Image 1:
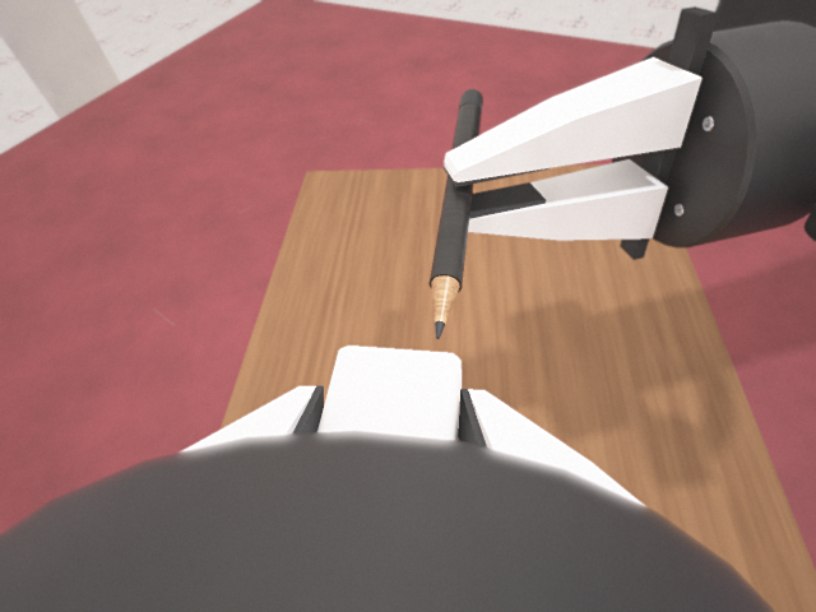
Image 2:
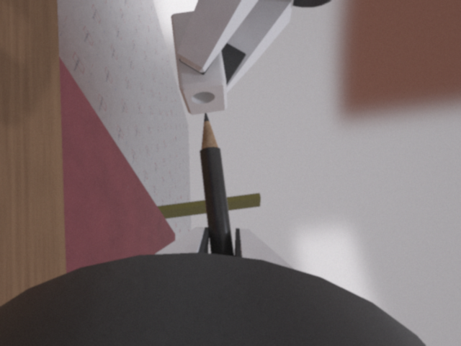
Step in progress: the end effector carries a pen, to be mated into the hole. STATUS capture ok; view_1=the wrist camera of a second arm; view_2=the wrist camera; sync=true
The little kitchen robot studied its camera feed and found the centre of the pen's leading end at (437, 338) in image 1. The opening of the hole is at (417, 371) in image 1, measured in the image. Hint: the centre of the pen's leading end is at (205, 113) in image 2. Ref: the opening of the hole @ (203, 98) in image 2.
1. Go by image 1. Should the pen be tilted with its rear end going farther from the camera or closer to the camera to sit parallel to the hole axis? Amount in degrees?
closer, 1°

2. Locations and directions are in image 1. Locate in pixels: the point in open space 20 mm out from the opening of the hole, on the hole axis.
(425, 313)

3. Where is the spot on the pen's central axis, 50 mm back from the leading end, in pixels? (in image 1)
(454, 221)

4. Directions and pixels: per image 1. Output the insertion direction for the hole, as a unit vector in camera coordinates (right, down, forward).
[-0.14, 0.80, -0.58]

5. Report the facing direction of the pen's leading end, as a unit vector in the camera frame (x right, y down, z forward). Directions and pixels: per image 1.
[-0.16, 0.79, -0.60]

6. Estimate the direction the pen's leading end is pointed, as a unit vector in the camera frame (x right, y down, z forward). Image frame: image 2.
[-0.13, -0.96, 0.23]

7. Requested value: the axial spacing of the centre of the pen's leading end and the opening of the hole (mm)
11 mm

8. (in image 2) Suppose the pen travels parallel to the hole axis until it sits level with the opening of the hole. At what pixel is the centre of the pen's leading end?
(202, 93)

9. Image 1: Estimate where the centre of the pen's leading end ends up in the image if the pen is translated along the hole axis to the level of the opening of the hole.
(433, 372)
